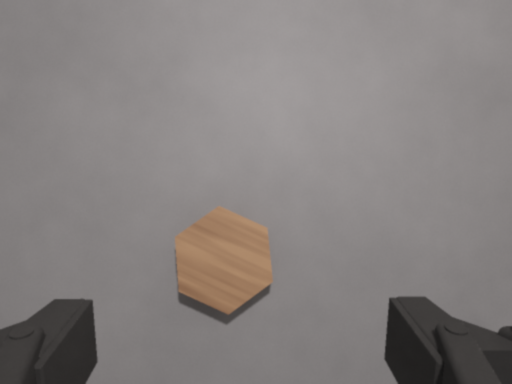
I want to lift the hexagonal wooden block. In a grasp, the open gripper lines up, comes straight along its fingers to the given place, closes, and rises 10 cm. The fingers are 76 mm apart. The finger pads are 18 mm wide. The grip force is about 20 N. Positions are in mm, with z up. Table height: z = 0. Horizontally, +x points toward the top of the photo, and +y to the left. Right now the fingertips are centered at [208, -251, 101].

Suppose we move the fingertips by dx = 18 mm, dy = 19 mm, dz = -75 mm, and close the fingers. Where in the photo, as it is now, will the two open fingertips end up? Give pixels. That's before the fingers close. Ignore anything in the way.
[113, 255] and [286, 255]

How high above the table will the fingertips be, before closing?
26 mm

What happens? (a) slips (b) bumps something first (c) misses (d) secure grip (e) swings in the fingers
c

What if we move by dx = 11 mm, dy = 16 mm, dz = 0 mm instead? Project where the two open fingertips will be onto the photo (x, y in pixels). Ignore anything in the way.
[36, 286] and [325, 284]
